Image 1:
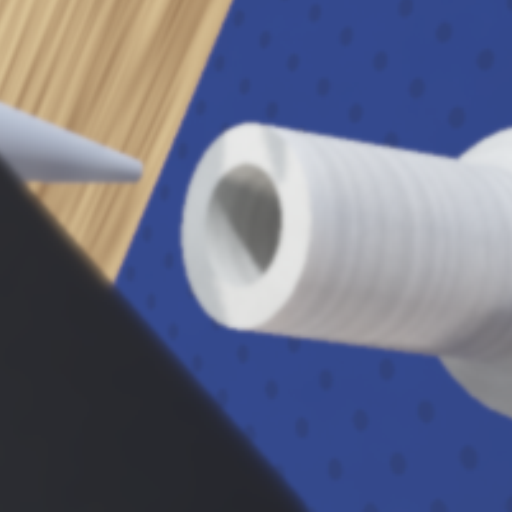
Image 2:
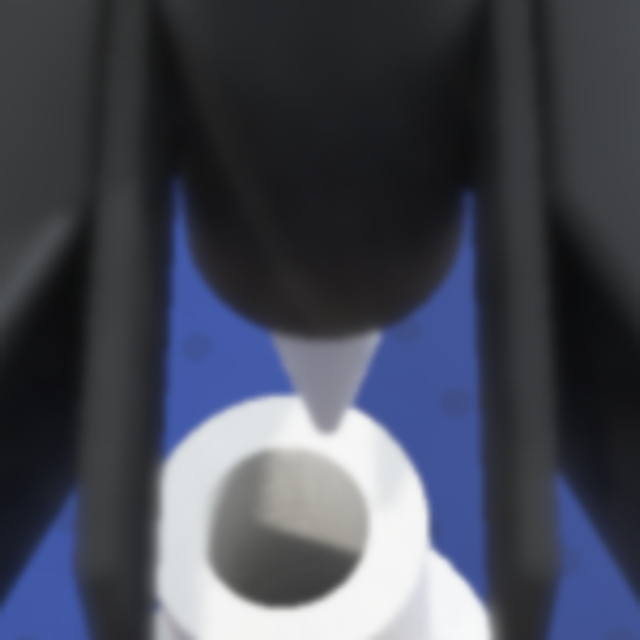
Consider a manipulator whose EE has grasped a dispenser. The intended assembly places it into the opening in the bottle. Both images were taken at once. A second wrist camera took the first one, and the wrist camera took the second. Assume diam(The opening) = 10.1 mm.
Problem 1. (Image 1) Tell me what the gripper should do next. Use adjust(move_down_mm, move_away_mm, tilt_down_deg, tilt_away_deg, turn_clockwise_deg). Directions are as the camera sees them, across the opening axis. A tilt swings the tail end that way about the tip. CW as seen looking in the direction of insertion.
adjust(2.8, 1.9, 2, 3, 0)
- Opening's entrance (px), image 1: (241, 224)
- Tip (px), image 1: (136, 171)
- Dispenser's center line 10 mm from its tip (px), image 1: (24, 148)
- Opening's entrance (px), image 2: (285, 526)
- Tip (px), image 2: (326, 421)
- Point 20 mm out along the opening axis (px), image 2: (255, 374)
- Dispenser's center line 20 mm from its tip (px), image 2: (324, 240)
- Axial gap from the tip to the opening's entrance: 11.3 mm
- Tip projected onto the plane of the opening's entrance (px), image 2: (338, 503)
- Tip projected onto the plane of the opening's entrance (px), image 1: (260, 192)
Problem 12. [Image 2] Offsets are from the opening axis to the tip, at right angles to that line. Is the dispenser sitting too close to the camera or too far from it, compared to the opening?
Too far
